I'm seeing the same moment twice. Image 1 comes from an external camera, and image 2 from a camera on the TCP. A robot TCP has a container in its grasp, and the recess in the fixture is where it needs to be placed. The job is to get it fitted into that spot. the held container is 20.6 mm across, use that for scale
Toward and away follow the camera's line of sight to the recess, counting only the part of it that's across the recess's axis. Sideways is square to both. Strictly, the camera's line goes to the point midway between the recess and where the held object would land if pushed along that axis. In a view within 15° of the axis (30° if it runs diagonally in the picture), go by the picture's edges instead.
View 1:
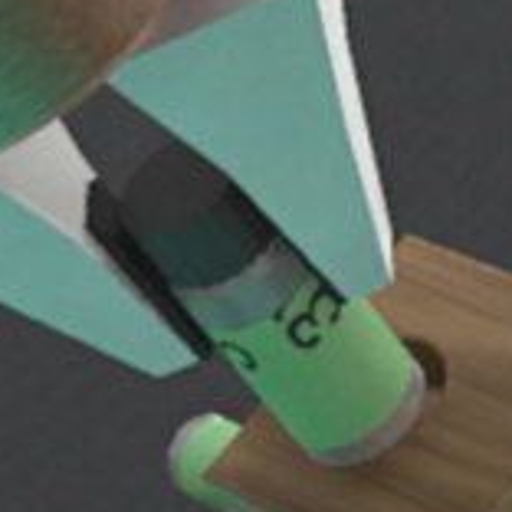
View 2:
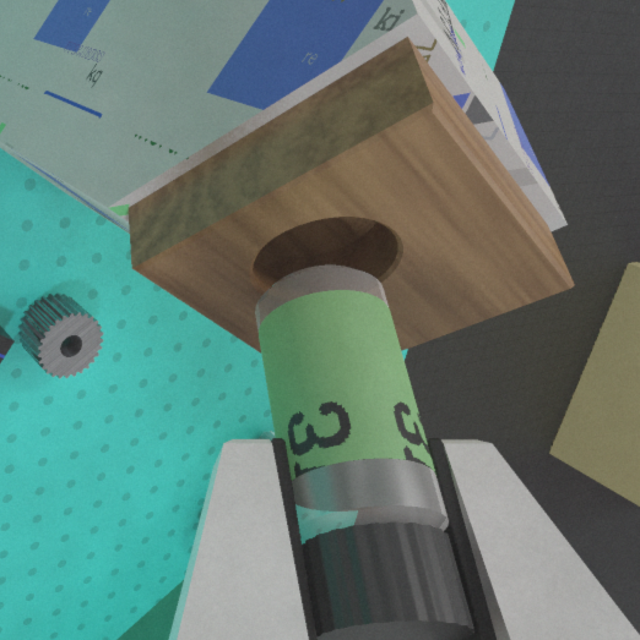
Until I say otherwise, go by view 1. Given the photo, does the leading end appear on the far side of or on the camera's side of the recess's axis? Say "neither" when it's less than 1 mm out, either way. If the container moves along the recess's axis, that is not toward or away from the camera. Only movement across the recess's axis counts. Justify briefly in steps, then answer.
View 1: leading end at [370, 418], recess at [377, 397]
View 2: leading end at [316, 294], recess at [324, 264]
Let g be the gap along the axis, d the offset away from view 1's camera, and s the offset to the right in view 1
s ≈ -2.8 mm
In view 1 it looks -1.8 mm out along the axis: 0.78 g + 0.63 d = -1.8
In view 2 it looks 4.6 mm out along the axis: 0.82 g - 0.57 d - 0.04 s = 4.6
Solving: g = 1.9 mm, d = -5.2 mm
So: camera's side
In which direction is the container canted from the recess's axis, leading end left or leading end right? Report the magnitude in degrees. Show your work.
Leading end at [370, 418]
50 mm back along its center line: [194, 201]
If it were straight, that would be at [194, 201]
The difference has a component of 0.0 px right
At about 7.18 px/mm, that's 0.0 / 7.18 = 0.0 mm
Its back end leans asin(0.0 / 50) = 0° that way
So: 0 deg
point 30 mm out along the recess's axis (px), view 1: [275, 271]
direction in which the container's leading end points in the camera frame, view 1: [0.53, 0.61, 0.58]
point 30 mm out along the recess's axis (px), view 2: [363, 433]
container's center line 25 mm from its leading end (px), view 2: [346, 430]
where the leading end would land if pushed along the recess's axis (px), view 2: [314, 285]
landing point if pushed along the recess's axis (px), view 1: [376, 426]
